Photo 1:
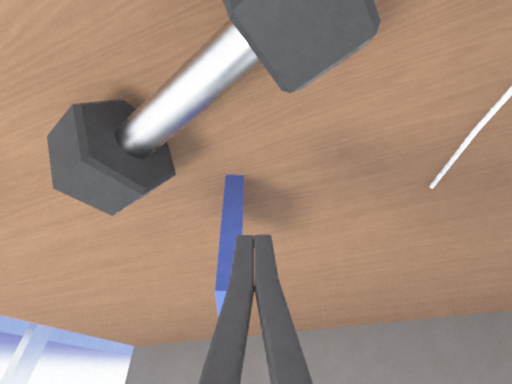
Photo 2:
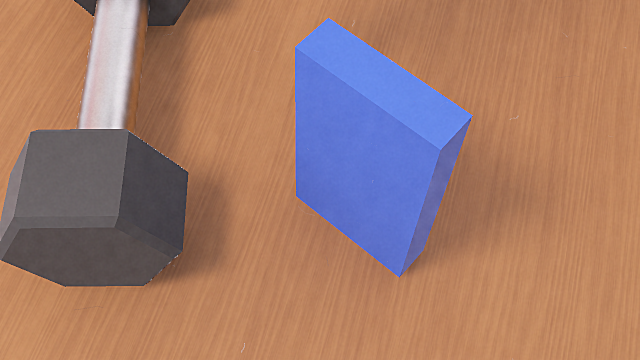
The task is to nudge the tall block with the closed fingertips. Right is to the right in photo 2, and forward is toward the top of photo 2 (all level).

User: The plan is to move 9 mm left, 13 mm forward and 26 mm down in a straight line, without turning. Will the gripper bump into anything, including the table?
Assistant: No.
